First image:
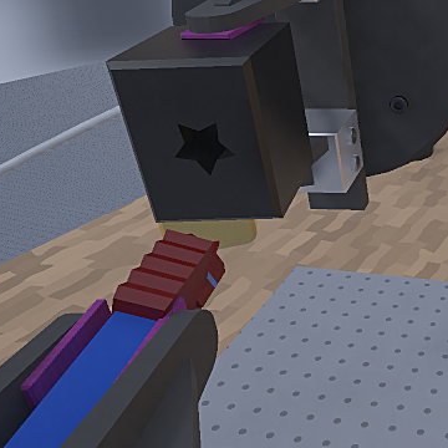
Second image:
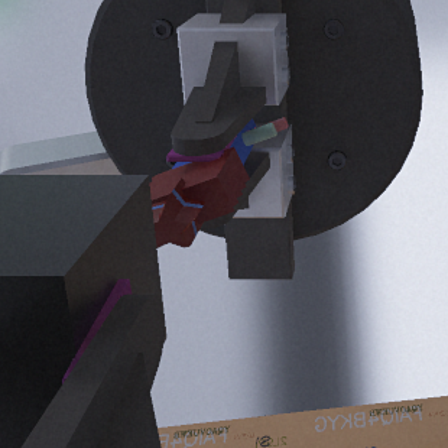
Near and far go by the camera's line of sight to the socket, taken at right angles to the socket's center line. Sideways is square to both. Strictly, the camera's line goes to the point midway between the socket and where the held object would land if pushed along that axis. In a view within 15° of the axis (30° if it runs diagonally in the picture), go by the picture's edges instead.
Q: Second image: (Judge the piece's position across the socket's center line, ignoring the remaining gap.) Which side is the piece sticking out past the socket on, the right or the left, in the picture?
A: right

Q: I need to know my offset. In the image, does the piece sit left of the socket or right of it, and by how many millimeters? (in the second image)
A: Right of it, 11.0 mm
